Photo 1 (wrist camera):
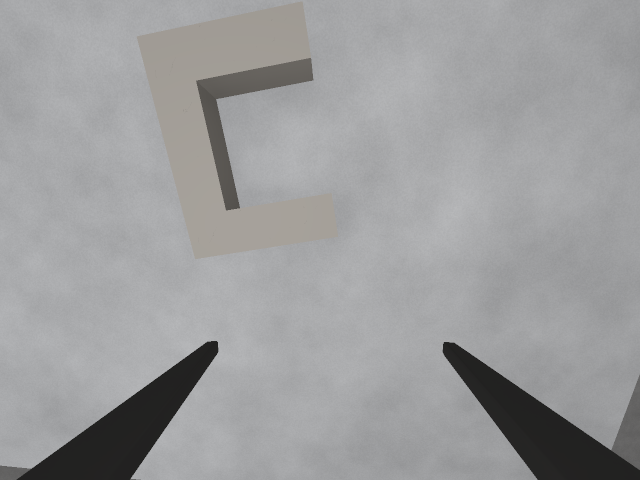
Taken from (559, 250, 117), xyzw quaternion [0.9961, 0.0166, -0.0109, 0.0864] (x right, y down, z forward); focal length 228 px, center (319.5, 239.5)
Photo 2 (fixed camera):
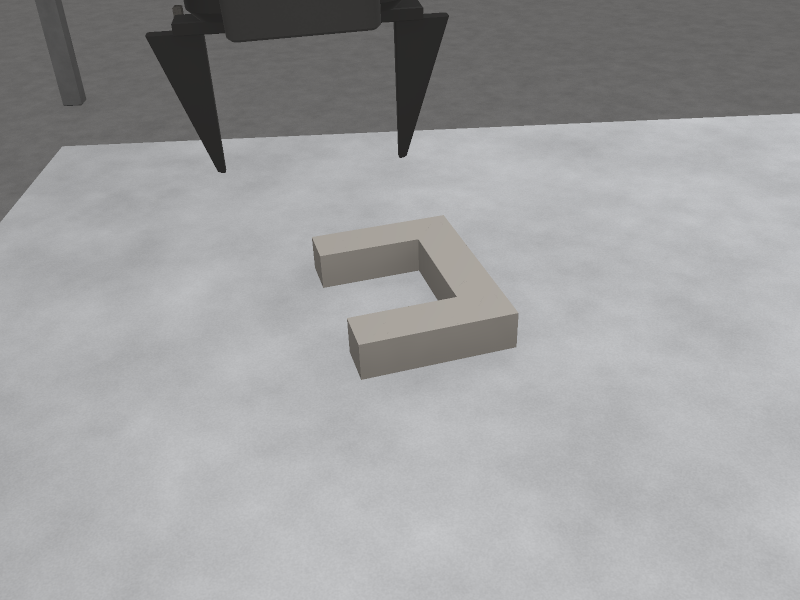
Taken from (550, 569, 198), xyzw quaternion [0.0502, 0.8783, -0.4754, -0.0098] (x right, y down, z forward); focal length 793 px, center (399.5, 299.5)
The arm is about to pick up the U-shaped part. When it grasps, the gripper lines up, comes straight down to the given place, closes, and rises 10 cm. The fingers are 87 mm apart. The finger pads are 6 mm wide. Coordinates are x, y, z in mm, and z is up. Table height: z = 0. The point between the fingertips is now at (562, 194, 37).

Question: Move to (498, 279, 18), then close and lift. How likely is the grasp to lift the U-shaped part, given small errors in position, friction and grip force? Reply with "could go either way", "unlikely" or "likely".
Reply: could go either way

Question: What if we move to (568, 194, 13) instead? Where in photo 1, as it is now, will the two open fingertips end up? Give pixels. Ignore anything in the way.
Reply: (253, 315) and (430, 316)

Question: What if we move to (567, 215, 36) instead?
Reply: (229, 294) and (460, 294)

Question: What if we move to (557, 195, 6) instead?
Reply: (235, 306) and (402, 306)

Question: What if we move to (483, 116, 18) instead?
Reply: (97, 447) and (256, 450)
